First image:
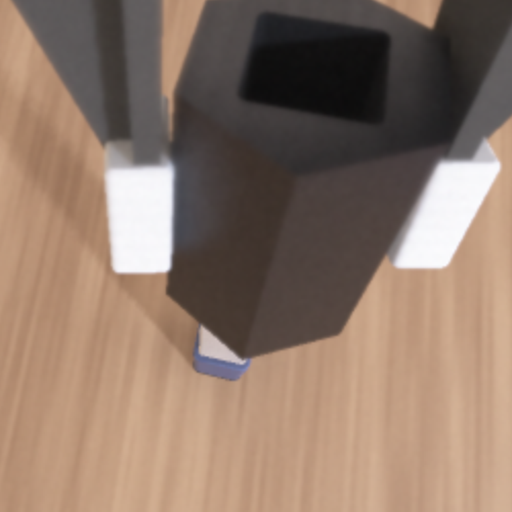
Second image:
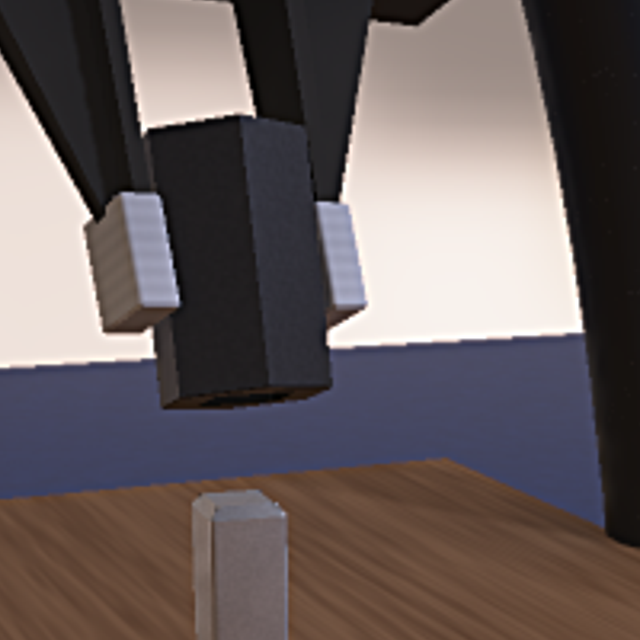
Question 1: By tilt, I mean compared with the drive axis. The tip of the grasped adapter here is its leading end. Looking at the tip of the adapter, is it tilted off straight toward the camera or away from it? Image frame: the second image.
Toward

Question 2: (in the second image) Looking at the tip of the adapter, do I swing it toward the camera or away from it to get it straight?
Away

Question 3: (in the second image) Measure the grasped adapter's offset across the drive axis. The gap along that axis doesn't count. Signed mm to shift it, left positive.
1.6 mm

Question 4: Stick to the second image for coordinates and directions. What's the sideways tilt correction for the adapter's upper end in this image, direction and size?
Right, 5°

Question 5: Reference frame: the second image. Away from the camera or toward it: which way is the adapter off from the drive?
toward

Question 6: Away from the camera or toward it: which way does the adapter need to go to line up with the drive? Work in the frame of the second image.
away
